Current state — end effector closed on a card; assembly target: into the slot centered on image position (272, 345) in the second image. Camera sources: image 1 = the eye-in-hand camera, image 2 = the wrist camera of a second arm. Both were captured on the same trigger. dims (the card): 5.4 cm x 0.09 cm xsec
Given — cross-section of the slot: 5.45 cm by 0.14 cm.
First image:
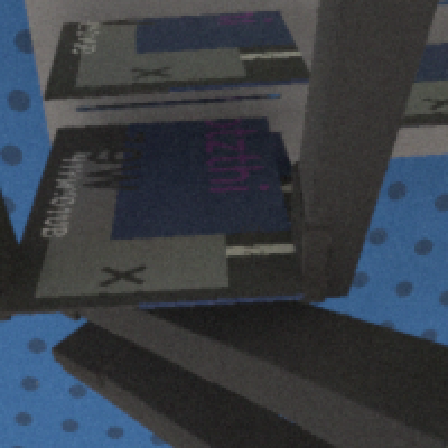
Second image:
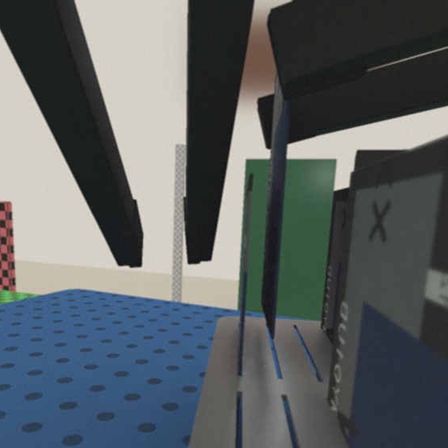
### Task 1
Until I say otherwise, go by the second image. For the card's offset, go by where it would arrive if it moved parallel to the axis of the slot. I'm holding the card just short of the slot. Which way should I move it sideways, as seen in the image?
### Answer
Right.

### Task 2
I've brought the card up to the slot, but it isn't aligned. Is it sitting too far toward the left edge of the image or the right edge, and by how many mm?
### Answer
The left edge, 2.7 mm

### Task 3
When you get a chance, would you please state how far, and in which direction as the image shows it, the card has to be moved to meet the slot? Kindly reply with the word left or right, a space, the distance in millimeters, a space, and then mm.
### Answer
right 2.7 mm

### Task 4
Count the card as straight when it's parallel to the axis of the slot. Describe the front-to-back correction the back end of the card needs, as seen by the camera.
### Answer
Leaning toward the camera

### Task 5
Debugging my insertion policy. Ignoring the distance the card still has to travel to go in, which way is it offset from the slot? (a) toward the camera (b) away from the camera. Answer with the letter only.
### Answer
b

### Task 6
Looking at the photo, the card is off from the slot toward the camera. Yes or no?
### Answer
No
